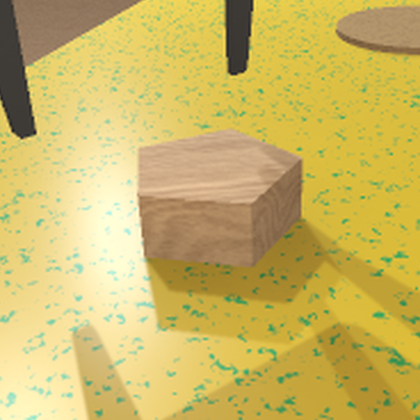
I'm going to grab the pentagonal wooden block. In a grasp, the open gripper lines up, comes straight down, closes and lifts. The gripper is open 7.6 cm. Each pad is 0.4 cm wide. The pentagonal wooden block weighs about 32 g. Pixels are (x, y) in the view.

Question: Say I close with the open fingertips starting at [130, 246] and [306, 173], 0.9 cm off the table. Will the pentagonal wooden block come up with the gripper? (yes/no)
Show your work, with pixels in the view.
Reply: Way in: clear.
The fingers overlap it by 1.4 cm from their tips.
Width at the pads: 5.3 cm
Once gripped, the pads press on it about 20° from head-on.
Weight: about 32 g
Center of mass: [213, 194], 0.7 cm horizontally from the middle of where it's gripped
The pads can hold that.
Answer: yes
